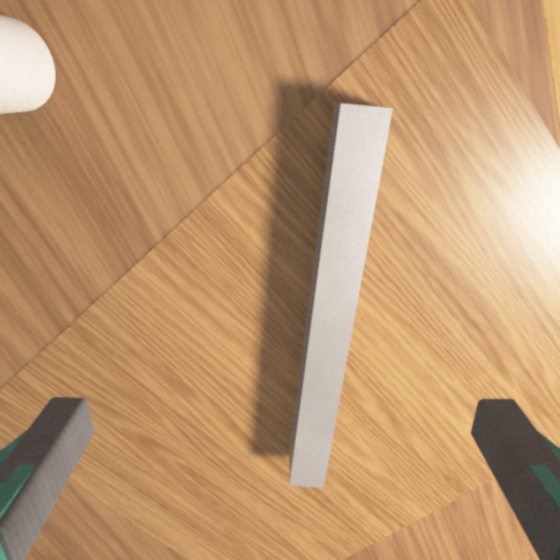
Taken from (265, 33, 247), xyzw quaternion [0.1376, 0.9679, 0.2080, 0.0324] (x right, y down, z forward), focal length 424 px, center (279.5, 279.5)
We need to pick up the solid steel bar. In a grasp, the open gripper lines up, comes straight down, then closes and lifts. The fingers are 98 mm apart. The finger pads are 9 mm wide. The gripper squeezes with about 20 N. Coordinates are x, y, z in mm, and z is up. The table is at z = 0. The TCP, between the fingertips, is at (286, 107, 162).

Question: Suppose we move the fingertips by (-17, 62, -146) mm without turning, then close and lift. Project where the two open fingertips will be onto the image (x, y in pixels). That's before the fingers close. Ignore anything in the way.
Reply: (257, 319) and (414, 319)

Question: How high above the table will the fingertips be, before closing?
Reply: 16 mm

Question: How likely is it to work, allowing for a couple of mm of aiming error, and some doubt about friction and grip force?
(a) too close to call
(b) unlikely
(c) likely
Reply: a
